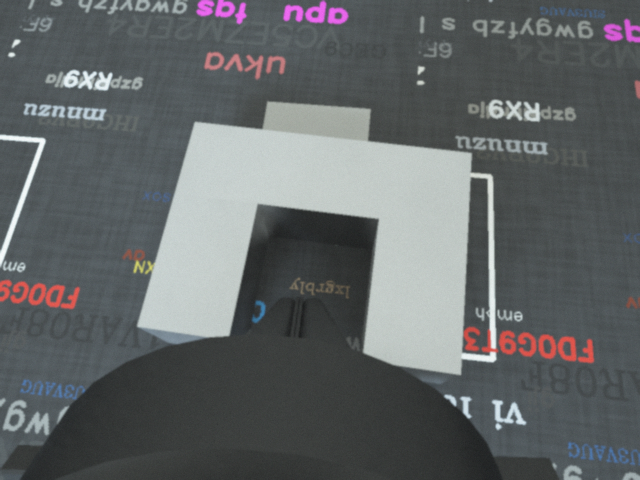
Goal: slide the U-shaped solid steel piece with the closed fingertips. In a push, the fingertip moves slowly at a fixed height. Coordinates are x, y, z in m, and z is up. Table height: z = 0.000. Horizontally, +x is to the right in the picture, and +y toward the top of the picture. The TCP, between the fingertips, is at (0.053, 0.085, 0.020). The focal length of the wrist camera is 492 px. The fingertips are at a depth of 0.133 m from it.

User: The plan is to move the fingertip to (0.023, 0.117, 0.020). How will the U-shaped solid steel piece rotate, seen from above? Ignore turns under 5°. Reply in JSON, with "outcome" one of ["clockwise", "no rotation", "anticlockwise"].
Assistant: {"outcome": "clockwise"}

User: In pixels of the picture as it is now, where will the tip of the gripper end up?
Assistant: (199, 200)

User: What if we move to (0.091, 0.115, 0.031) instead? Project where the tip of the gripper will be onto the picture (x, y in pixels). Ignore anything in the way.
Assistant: (440, 188)

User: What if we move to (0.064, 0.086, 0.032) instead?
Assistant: (339, 292)
